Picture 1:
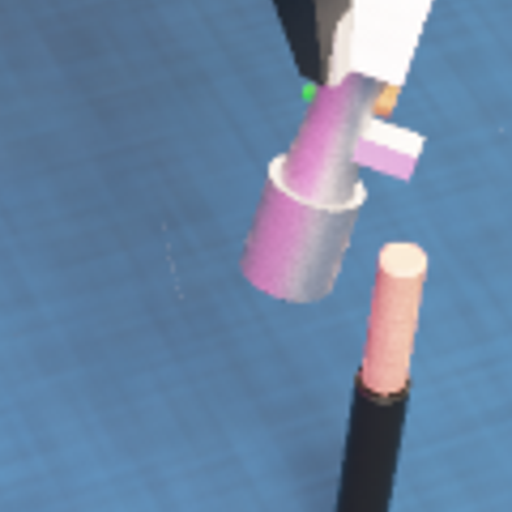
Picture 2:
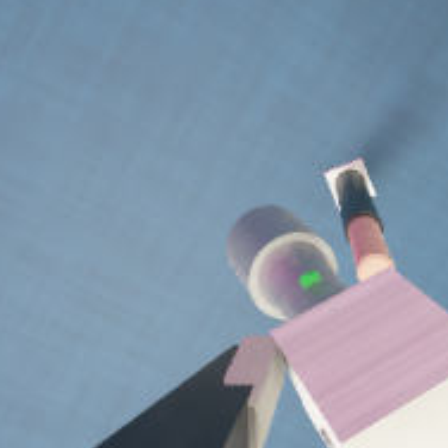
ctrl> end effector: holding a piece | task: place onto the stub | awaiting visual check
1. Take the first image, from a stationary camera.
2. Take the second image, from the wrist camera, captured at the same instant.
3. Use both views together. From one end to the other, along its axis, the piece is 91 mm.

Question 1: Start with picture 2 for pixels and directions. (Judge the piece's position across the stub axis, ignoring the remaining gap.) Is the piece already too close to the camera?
Yes
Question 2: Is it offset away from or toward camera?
Toward
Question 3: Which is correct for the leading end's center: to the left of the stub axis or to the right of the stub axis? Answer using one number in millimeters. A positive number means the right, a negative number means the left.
-28.1
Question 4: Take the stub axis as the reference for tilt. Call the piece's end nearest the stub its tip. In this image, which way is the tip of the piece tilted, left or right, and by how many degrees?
Left, 18 degrees
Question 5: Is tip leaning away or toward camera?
toward
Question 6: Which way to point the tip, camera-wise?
Away from the camera.
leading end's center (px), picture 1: x=285, y=273
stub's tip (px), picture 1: x=403, y=256
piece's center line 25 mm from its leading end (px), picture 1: x=318, y=176
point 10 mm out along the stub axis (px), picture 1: x=408, y=225
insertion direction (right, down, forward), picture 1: [-0.09, 0.62, 0.78]
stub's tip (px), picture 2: x=376, y=272
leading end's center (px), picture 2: x=266, y=244
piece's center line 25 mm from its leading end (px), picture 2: x=296, y=278
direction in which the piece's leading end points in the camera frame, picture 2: [-0.41, -0.25, 0.88]
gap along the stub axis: 10.8 mm
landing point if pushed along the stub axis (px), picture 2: x=268, y=232
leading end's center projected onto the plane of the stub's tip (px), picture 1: x=281, y=307
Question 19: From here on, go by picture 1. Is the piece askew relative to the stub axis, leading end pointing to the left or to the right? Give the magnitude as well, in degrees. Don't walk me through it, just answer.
10 degrees left
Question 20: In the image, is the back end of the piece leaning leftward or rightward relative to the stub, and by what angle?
Rightward, 10°
